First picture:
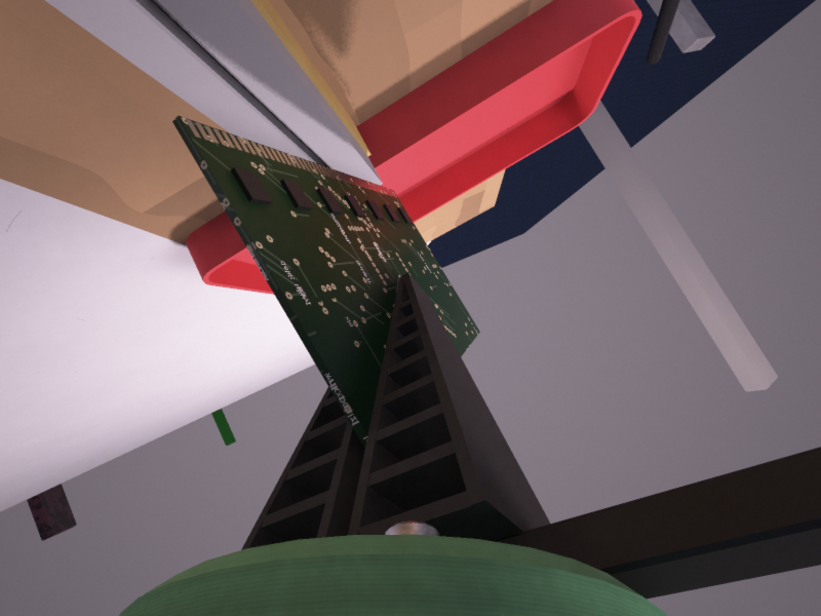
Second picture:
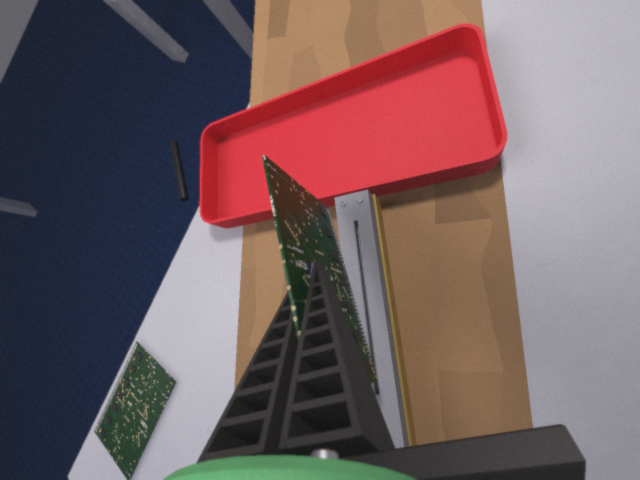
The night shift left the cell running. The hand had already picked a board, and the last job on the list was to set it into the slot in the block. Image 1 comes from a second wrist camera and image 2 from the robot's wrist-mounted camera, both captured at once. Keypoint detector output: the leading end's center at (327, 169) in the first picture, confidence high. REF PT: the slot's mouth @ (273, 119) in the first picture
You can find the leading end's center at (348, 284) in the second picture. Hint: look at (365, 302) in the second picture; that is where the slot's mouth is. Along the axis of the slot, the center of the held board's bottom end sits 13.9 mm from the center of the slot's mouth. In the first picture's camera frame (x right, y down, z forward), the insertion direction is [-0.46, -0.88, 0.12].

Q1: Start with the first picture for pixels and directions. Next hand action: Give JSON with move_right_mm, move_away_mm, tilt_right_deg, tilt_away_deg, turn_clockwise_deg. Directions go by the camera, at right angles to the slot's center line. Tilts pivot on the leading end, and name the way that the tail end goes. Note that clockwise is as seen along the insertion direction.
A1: {"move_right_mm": -7.0, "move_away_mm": -9.5, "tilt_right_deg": -4, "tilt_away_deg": -5, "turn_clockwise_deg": 11}
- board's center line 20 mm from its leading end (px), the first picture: (364, 229)
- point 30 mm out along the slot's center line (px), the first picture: (323, 216)
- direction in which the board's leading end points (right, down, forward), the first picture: [-0.52, -0.86, 0.04]
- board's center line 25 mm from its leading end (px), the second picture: (330, 277)
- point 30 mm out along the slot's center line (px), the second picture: (350, 303)
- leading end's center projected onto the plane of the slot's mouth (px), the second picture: (355, 284)
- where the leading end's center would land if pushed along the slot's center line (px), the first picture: (306, 129)
